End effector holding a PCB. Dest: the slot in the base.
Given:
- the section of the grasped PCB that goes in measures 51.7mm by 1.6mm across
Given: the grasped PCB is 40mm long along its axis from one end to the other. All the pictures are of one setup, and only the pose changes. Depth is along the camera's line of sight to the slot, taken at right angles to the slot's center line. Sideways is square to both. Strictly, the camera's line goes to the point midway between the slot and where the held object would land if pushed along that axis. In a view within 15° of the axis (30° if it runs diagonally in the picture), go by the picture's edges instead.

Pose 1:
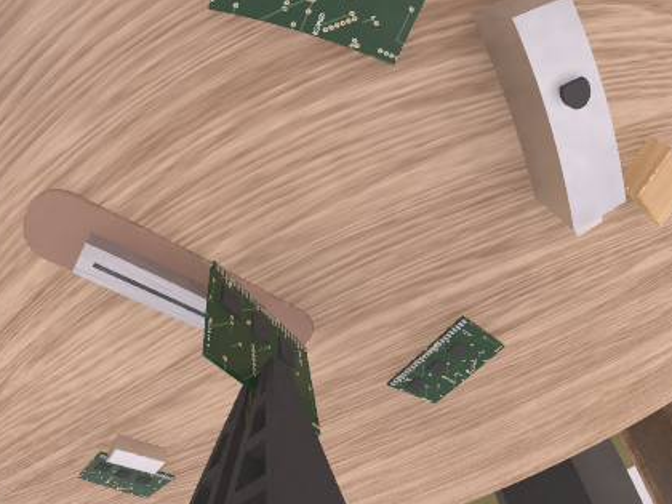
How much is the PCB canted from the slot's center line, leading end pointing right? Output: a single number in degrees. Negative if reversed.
2
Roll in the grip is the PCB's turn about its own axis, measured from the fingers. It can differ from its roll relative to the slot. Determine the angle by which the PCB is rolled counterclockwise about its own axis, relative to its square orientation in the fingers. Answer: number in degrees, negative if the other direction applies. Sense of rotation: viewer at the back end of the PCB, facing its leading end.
-16
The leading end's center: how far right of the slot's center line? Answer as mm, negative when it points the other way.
34.5
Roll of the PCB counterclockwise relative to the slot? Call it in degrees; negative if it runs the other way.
-15
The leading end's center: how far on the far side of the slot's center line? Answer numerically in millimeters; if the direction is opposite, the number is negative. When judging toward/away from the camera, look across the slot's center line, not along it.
4.2
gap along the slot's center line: 1.2 mm

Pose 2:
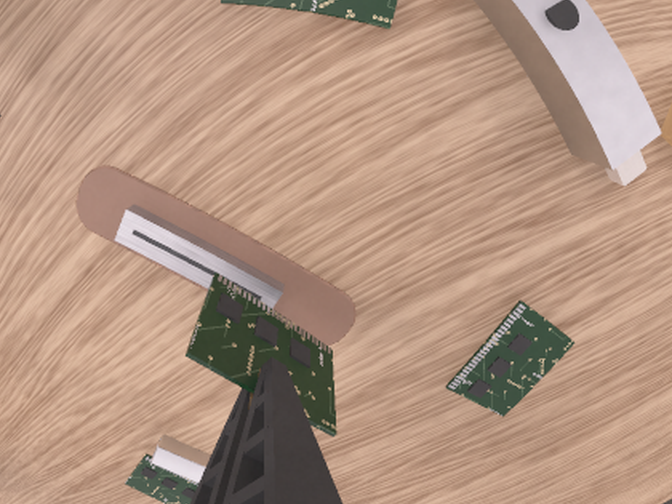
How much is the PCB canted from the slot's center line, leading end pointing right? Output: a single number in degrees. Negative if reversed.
-4
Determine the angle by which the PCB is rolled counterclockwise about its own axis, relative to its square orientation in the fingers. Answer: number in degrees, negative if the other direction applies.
0
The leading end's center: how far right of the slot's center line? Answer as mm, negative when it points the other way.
32.6
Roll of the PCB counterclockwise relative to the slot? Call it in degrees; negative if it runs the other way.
-8
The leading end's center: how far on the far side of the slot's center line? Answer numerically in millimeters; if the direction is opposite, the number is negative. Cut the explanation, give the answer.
3.7
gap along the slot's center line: 4.6 mm

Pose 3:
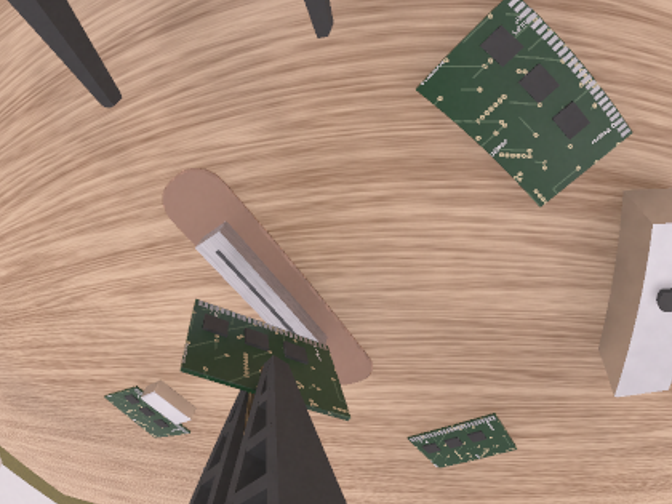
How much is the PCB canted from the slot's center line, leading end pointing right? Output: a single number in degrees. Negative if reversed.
-12
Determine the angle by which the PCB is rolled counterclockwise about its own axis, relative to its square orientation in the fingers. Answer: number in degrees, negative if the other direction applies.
13
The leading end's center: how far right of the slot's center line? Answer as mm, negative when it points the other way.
3.2
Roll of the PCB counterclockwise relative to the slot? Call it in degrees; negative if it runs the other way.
27
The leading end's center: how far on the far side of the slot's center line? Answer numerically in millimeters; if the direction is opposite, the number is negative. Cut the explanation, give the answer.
0.7
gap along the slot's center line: 10.4 mm

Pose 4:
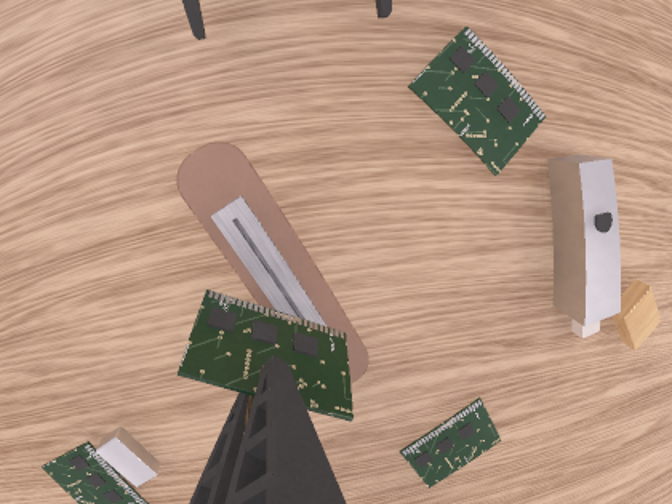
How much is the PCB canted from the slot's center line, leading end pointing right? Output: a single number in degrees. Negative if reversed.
9
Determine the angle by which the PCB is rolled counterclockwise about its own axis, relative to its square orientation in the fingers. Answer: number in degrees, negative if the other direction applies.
19
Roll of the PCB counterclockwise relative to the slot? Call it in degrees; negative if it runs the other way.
38
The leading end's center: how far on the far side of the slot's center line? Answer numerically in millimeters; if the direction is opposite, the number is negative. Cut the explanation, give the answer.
9.3
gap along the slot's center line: 12.6 mm

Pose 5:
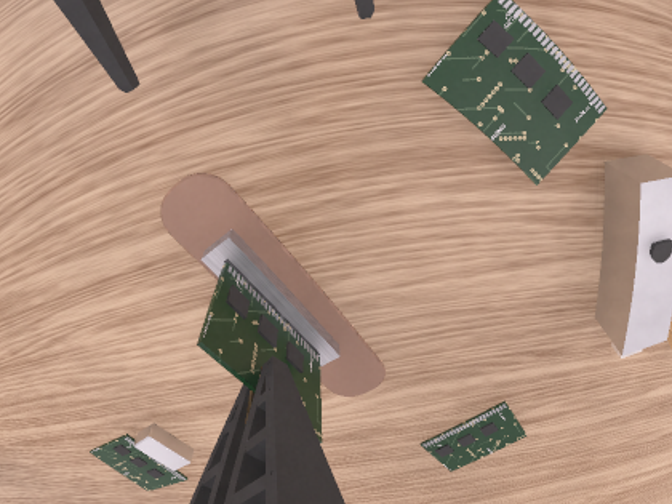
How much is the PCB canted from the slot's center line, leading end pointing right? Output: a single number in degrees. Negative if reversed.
0
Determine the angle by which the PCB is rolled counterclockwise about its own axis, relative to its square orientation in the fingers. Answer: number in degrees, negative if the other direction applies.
-13
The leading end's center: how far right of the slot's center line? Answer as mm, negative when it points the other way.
0.1
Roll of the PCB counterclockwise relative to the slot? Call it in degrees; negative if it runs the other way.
0
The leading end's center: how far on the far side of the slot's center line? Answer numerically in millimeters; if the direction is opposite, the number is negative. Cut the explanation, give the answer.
0.0
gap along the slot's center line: 1.5 mm

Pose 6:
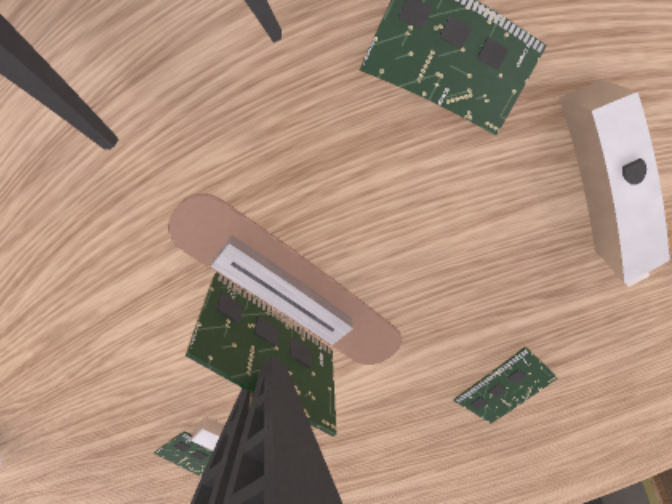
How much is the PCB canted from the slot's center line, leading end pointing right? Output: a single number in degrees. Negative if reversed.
0
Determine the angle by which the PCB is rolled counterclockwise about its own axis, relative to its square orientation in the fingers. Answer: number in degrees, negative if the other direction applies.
0
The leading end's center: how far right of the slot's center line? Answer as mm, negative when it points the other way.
-2.8
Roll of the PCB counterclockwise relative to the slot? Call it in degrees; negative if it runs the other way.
0
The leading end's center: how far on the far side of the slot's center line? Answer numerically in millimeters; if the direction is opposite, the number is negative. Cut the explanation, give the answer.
-7.2
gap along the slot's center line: 19.2 mm
